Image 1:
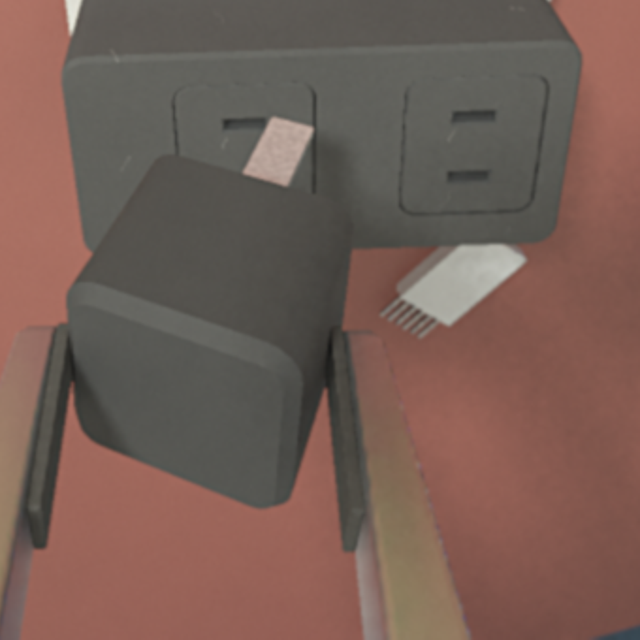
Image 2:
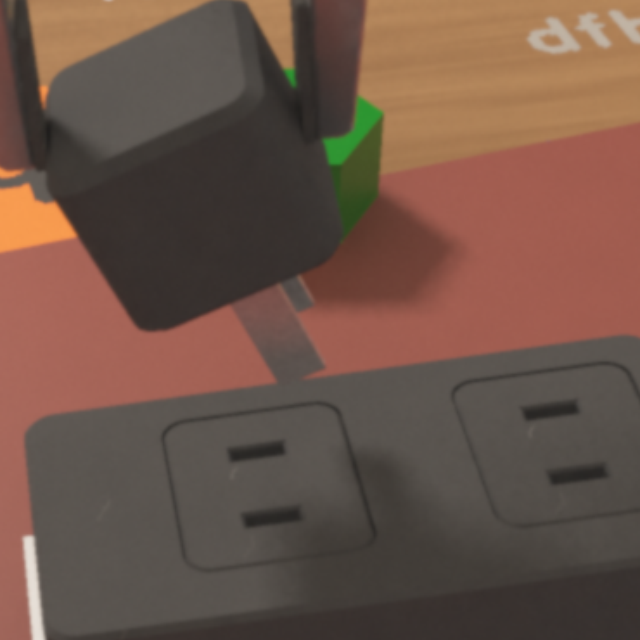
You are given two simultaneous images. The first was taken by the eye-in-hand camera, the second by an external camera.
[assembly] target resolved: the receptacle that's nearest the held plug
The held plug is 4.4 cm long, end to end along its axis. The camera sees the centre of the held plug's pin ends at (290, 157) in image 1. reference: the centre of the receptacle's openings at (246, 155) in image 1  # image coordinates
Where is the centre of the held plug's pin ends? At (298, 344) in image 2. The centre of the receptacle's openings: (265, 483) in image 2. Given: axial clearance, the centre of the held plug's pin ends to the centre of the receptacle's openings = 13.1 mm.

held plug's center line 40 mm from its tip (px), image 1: (186, 380)
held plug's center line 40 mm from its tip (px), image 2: (157, 108)
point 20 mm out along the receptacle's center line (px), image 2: (254, 357)
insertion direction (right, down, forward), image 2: [0.11, 0.84, 0.54]
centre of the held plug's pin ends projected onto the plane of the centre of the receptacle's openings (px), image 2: (304, 424)
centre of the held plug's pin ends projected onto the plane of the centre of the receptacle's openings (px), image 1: (285, 104)
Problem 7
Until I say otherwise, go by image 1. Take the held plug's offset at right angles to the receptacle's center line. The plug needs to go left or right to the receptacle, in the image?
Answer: Left
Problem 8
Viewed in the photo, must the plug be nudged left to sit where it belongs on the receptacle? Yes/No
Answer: Yes
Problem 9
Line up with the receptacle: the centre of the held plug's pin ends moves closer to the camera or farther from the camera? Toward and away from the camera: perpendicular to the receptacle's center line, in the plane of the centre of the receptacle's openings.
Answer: farther
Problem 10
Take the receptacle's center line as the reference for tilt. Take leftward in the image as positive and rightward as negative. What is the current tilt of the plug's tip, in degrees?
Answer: -21°
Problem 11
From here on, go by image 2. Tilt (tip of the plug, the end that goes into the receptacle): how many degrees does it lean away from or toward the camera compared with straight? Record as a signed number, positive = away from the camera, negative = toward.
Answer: 2°
